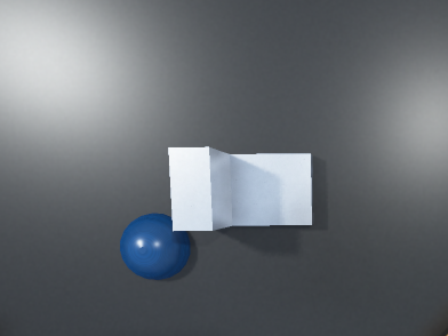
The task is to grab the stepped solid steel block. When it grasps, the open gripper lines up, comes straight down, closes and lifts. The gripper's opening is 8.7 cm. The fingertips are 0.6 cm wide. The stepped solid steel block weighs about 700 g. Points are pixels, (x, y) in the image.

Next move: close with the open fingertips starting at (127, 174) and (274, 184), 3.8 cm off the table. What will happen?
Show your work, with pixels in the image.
Way in: clear.
The fingers overlap it by 2.0 cm from their tips.
Width at the pads: 2.2 cm
Once gripped, the pads press on it head-on.
Weight: about 700 g
Center of mass: (230, 190), 1.4 cm horizontally from the middle of where it's gripped
The pads can hold that.
Answer: It's held firmly, and lifts cleanly.
